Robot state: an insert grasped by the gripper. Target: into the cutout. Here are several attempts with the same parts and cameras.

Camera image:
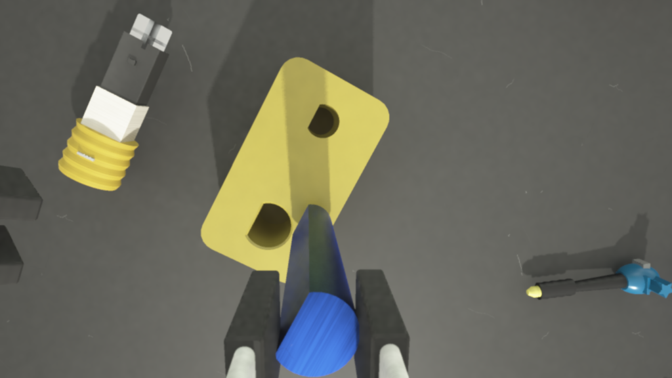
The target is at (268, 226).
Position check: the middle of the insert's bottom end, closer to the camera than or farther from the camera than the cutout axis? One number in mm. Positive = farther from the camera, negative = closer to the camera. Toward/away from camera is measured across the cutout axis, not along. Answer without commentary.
-5.5
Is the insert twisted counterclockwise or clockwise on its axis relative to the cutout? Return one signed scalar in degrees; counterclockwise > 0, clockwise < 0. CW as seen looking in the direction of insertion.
0
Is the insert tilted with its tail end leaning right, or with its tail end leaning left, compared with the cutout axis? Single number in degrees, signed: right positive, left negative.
0
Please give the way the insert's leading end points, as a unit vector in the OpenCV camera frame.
[-0.07, -0.15, 0.99]
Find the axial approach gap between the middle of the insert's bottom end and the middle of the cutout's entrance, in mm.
4.5

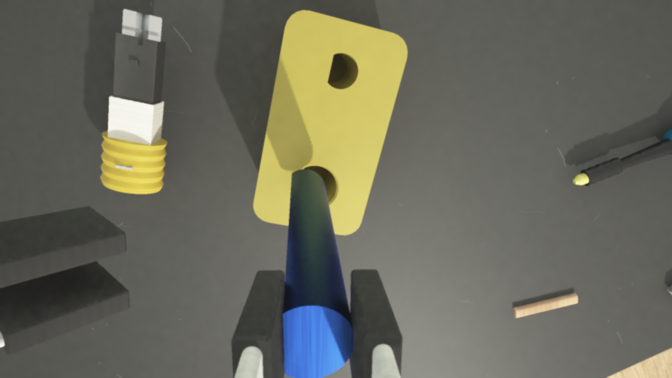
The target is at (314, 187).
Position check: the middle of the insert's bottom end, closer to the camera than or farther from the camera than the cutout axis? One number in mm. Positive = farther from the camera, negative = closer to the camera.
-3.3
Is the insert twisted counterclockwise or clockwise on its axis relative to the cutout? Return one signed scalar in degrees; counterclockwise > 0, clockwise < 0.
+12
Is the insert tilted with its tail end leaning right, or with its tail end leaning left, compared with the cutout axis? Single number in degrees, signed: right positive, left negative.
0
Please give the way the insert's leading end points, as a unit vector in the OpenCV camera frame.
[-0.09, -0.33, 0.94]
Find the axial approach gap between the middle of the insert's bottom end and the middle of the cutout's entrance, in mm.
10.7

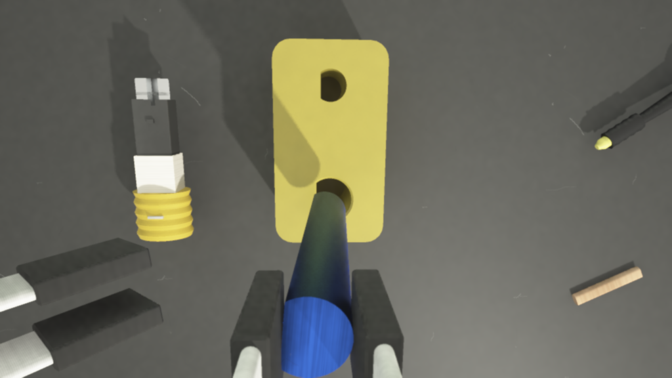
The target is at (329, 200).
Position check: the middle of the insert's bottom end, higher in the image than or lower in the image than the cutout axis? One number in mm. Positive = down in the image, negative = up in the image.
+2.0
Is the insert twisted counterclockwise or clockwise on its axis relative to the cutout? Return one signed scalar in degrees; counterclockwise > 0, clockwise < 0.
-5
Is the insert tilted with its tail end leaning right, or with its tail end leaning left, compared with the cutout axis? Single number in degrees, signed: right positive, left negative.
-3
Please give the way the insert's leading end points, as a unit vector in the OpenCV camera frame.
[0.01, -0.22, 0.98]
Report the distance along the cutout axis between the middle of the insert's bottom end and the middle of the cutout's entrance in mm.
Hard to tell when looking along the axis: about 4 to 23 mm. A look from the side would settle it.

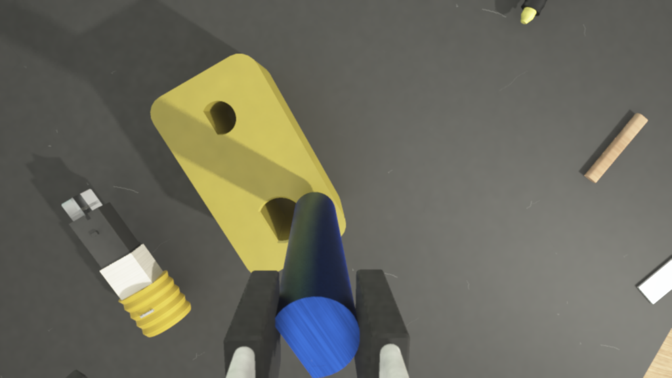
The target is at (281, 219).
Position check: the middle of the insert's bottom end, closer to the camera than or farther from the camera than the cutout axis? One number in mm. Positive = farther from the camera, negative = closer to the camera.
-8.5
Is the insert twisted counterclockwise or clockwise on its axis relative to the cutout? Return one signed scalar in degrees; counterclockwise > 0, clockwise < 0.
+2
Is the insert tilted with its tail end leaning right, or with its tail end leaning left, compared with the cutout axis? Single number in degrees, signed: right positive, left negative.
0
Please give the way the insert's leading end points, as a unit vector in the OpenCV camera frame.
[-0.05, -0.21, 0.98]
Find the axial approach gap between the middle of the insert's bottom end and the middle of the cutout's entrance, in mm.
8.0

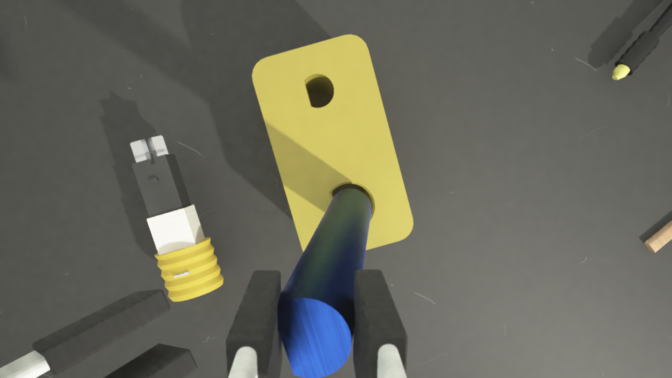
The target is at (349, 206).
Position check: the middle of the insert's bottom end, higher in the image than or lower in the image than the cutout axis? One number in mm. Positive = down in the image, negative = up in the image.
+0.4
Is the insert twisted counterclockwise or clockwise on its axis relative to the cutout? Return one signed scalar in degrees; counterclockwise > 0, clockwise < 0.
0
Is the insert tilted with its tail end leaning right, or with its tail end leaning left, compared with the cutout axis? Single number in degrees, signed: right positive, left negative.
-8
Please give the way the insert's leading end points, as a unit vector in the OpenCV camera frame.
[0.13, -0.23, 0.96]
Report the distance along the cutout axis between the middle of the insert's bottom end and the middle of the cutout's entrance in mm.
Hard to tell when looking along the axis: about 0 to 12 mm. A look from the side would settle it.

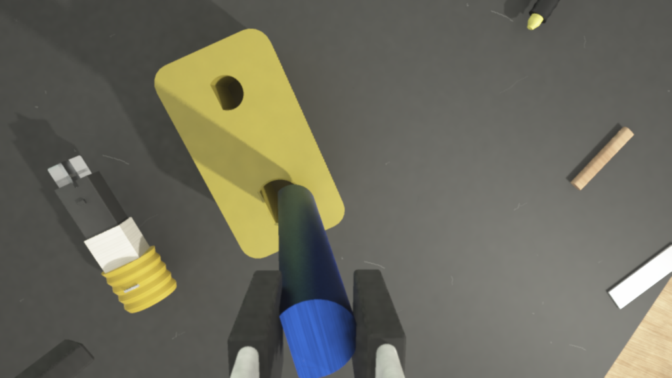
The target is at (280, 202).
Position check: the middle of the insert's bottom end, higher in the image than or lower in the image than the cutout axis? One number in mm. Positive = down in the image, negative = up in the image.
-1.0
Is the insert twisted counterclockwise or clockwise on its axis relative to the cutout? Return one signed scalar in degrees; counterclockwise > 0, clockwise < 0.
-10
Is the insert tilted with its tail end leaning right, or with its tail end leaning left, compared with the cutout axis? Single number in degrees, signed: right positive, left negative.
+3
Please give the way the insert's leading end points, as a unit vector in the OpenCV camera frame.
[-0.15, -0.25, 0.96]
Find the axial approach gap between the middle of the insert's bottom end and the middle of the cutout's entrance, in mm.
8.9

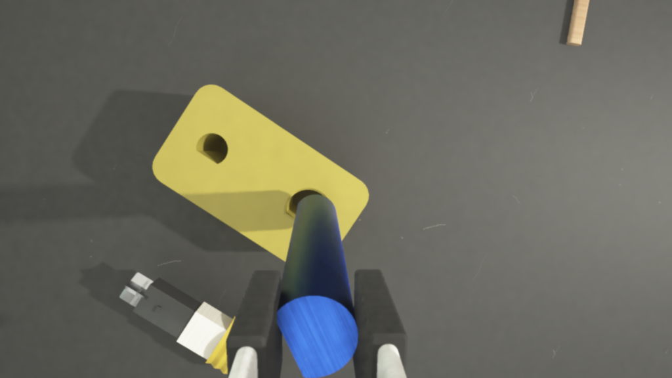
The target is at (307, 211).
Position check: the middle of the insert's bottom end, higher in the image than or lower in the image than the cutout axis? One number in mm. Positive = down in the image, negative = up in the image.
-0.3
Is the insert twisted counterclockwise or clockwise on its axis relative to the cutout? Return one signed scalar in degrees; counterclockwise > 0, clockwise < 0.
-34
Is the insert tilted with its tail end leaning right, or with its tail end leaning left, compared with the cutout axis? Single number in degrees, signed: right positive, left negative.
+1
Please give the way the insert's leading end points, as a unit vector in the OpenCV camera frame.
[-0.05, -0.20, 0.98]
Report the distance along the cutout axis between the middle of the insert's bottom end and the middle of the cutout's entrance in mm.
Hard to tell when looking along the axis: about 1 to 20 mm. A look from the side would settle it.

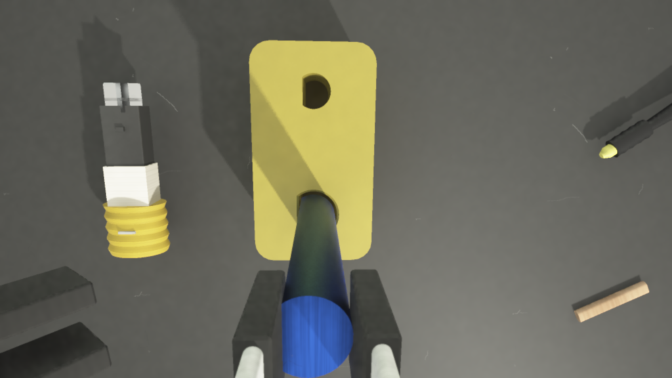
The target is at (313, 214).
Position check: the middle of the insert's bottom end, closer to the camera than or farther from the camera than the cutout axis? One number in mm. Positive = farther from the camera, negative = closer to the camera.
0.0
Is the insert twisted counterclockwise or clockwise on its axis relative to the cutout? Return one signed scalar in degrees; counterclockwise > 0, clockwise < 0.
0
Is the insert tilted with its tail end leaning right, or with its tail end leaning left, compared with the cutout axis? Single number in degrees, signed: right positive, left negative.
0
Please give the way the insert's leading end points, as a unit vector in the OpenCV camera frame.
[-0.05, -0.20, 0.98]
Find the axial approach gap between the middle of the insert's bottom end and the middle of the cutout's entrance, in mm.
0.2
